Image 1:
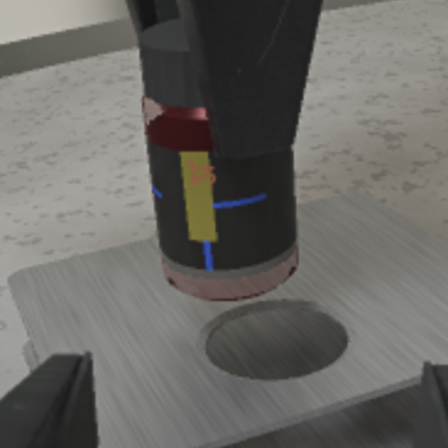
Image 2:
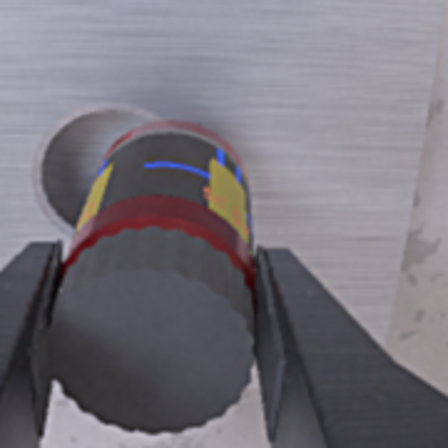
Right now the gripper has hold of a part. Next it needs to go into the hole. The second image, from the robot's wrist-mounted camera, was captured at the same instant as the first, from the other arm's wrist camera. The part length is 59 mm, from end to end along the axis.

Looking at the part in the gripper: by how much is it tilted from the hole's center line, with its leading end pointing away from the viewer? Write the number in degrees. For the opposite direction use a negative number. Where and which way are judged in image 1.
3.9
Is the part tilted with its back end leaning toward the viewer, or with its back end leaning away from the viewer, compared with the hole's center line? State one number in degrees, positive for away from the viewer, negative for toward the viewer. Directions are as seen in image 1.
-3.9
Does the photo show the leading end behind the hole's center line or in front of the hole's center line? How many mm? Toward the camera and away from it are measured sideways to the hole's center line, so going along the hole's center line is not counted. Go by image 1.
Behind, 11.3 mm
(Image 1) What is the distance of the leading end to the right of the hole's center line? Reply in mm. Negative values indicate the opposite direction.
-9.2
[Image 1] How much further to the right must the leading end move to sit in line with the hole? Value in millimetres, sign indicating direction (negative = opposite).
9.2
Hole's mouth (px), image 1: (276, 337)
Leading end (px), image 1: (231, 269)
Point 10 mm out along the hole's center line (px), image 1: (273, 299)
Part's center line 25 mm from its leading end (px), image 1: (222, 174)
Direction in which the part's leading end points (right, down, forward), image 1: [0.04, 0.86, 0.51]
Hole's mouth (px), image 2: (112, 180)
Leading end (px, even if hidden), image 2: (172, 188)
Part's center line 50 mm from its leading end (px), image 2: (153, 324)
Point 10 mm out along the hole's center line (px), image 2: (109, 200)
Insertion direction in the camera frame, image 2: [-0.05, -0.43, 0.90]
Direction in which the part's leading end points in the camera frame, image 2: [0.01, -0.40, 0.92]
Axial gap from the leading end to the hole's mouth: 13.1 mm
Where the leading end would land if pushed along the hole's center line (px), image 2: (172, 163)
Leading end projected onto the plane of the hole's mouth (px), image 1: (236, 317)
